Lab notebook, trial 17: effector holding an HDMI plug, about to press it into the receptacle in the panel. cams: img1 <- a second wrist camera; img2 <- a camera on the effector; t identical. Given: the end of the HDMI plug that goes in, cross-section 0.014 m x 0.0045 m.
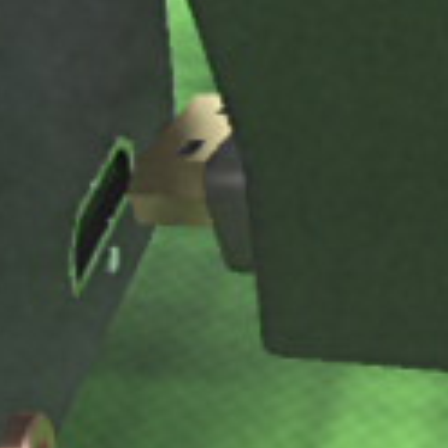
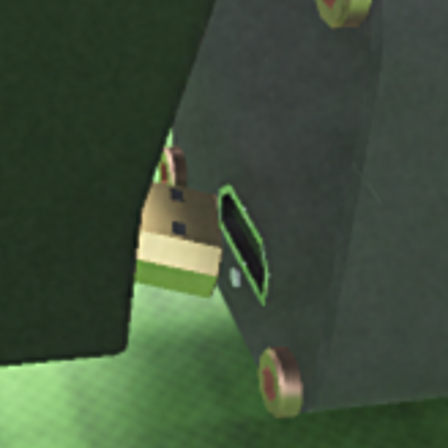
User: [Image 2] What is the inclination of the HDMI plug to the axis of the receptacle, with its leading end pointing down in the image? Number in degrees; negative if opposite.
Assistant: 17.4
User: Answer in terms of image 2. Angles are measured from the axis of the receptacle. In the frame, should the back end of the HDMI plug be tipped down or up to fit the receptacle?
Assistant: down
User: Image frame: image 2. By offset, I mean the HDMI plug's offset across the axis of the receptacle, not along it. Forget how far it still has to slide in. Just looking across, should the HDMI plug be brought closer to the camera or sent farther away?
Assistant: farther away
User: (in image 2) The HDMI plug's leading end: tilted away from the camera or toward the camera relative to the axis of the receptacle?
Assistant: toward
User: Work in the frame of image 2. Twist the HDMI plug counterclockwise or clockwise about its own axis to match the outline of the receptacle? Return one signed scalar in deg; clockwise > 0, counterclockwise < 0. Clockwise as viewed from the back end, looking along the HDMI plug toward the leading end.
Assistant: 0.0
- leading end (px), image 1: (171, 150)
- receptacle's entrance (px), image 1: (102, 206)
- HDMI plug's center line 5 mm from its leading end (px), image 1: (226, 152)
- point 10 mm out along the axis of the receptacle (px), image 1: (227, 216)
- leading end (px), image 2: (213, 239)
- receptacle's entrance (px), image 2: (242, 236)
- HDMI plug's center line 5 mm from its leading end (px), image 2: (164, 228)
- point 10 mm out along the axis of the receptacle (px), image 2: (148, 245)
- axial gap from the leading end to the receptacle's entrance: 4.6 mm
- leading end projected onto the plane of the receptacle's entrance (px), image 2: (258, 235)
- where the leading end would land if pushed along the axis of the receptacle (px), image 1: (114, 145)
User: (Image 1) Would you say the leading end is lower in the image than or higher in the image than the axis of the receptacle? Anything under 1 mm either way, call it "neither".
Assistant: higher
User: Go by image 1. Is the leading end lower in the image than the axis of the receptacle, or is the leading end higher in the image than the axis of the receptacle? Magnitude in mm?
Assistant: 4.8 mm higher
